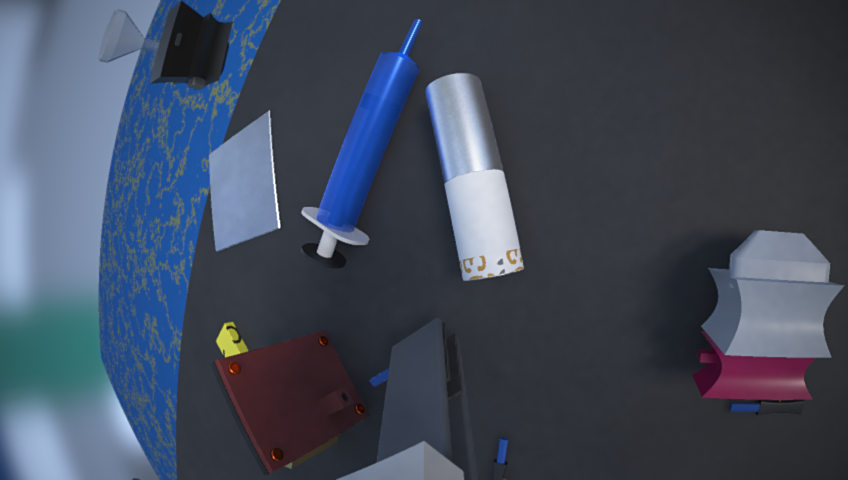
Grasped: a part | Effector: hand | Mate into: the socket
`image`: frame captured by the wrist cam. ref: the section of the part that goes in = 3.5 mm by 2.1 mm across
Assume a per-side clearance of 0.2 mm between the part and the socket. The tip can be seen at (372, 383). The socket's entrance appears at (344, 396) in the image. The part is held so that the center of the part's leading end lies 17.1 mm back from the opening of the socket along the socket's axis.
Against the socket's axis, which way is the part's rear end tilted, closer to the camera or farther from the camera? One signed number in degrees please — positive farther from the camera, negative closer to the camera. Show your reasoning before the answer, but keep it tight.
If it were straight, the part would be seen about 47° from end-on
It's seen about 60° from end-on
Its rear end leans 60 - 47 = 13° farther from the camera, so its tip points closer to the camera
=> 13
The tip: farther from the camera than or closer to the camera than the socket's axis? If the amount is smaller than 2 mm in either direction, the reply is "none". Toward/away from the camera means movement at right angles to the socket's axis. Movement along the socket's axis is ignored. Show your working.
Tip at (372, 383), socket at (344, 396)
Gap along the axis ≈ 17.1 mm
Pushed straight in, it lands at (346, 396)
Its miss has a component of 1.9 px farther from the camera
Scale that way ≈ 1.74 px/mm
Offset = 1.9 / 1.74 = 1.1 mm
=> none
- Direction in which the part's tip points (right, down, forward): [-0.79, 0.59, 0.18]
